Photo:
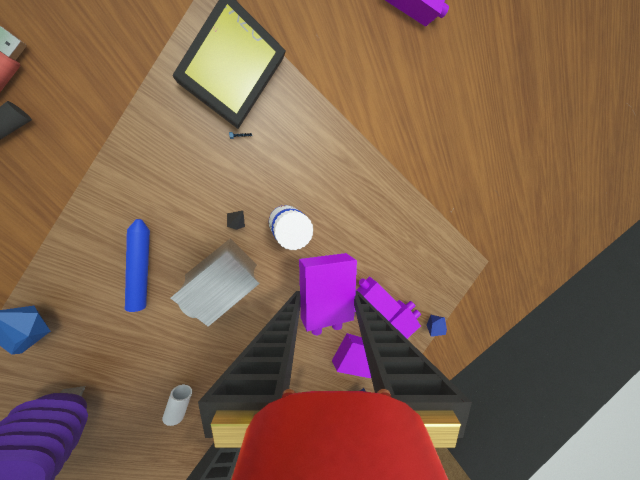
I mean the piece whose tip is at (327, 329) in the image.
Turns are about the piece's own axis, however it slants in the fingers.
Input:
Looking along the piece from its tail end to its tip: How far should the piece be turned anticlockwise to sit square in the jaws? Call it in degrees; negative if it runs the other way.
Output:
-20.1
